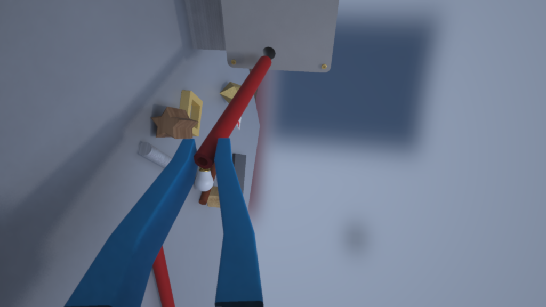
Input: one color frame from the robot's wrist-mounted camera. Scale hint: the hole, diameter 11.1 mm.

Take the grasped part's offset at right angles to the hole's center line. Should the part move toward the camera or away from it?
toward

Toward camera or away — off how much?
4 mm away from the camera.

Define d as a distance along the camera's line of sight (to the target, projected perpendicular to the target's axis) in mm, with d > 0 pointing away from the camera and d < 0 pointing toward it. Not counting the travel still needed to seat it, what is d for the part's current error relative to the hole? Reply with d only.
4

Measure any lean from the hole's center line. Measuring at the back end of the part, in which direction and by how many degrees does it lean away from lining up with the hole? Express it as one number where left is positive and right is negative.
+7°
